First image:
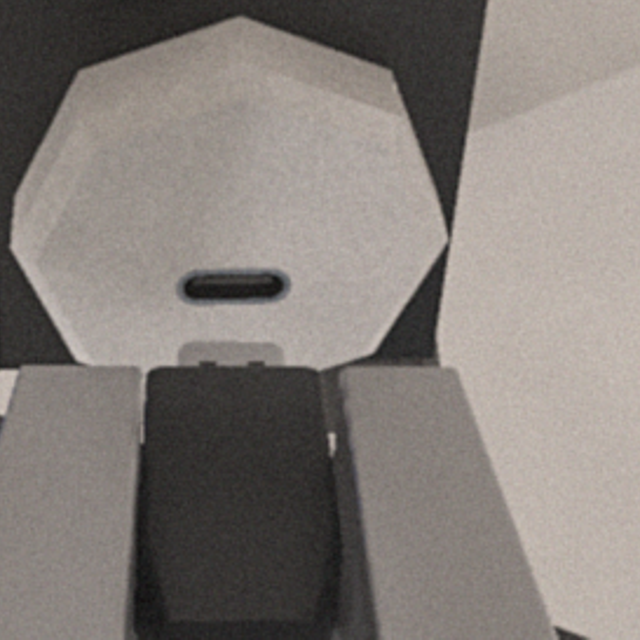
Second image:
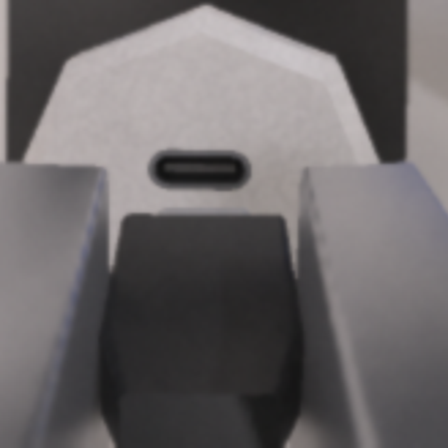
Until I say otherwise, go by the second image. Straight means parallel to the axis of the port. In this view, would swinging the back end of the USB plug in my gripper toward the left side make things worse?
No
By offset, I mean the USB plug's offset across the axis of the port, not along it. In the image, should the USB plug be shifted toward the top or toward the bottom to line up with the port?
Toward the top
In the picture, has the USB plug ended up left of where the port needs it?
No
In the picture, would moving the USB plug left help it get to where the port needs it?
Yes
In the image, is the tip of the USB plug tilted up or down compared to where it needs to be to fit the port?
up
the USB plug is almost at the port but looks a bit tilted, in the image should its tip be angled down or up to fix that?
its tip should be angled down.
